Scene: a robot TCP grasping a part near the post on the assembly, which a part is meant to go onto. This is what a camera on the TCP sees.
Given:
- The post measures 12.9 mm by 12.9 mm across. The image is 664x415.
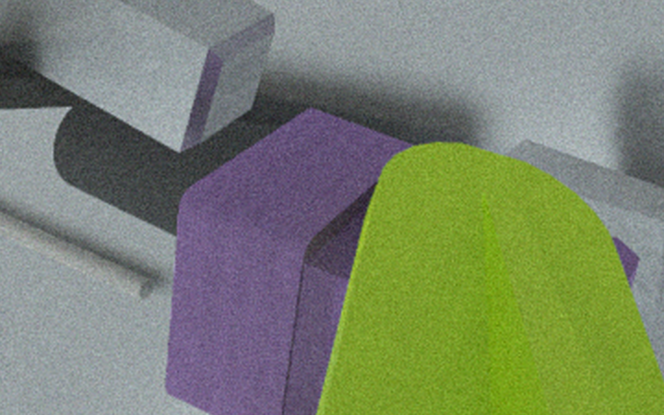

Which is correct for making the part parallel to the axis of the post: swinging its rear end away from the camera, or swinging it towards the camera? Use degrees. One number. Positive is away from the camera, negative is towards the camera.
+9
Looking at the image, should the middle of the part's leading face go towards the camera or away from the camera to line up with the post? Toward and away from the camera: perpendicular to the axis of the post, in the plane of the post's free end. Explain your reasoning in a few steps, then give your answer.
Leading end at [242, 243], post at [238, 86]
Gap along the axis ≈ 9.8 mm
Pushed straight on, it lands at [161, 197]
Its miss has a component of 8.6 px towards the camera
Scale that way ≈ 3.42 px/mm
Offset = 8.6 / 3.42 = 2.5 mm
=> Away
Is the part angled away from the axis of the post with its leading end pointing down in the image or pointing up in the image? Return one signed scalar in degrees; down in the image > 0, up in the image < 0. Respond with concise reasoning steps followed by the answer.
Leading end at [242, 243]
10 mm back along its center line: [328, 280]
If it were straight, that would be at [327, 293]
The difference has a component of 13.0 px up in the image
At about 10.49 px/mm, that's 13.0 / 10.49 = 1.2 mm
Its rear end leans asin(1.2 / 10) = 7° that way, so its leading end points down in the image
=> +7
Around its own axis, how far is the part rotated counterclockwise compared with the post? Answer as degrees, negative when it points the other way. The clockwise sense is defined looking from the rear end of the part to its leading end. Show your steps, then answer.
Across its leading end, its midline runs from [232, 336] to [253, 142]
Matched to the post, that would run from [232, 336] to [253, 142]
So it's rolled about 0°
=> 0
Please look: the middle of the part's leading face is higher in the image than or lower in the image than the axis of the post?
Lower
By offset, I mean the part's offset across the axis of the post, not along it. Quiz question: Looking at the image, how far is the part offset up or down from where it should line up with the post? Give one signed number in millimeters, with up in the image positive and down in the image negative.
-13.7 mm
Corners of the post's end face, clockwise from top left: [223, 61], [275, 31], [250, 108], [199, 143]
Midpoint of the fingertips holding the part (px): [439, 278]
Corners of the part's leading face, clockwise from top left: [178, 191], [314, 102], [290, 283], [161, 400]
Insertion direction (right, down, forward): [-0.87, -0.46, 0.18]
